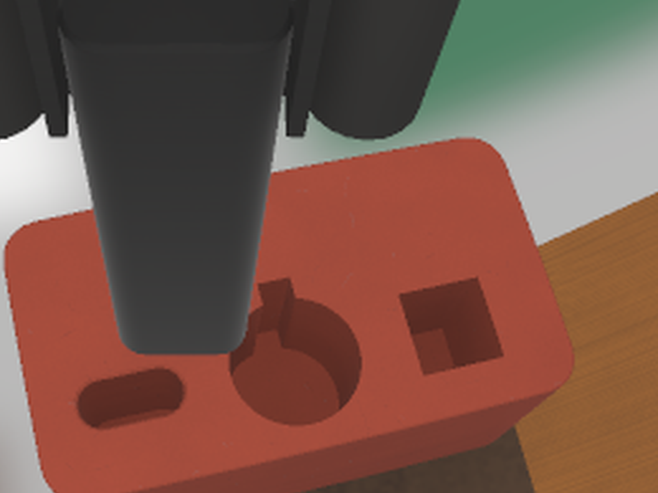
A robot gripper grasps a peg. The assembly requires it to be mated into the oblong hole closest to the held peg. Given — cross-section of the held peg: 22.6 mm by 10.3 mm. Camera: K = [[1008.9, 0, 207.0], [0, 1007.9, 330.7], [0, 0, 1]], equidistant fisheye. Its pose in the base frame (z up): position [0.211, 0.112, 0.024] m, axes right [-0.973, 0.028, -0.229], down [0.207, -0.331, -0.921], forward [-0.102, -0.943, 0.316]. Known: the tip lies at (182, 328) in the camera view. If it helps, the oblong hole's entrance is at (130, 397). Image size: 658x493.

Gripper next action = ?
Turn the peg 13 deg counterclockwise, as seen from its back end. Shift the peg 11 mm left and 1 mm to the near side. Then slide it straight in.

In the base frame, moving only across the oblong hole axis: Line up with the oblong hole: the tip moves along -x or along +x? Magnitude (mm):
+x, 11 mm

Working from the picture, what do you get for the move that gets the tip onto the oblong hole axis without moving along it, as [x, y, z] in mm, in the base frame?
[11.4, -0.1, 0.2]

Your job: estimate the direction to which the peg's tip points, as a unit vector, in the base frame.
[-0.01, -1.00, 0.00]

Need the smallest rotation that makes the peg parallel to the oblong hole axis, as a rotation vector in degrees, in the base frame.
[0, 0, 0]
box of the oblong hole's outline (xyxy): [77, 367, 183, 427]
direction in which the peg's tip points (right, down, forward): [-0.02, 0.33, 0.94]
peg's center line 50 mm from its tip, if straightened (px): (179, 201)
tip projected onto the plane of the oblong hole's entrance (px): (183, 386)
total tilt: 0 deg
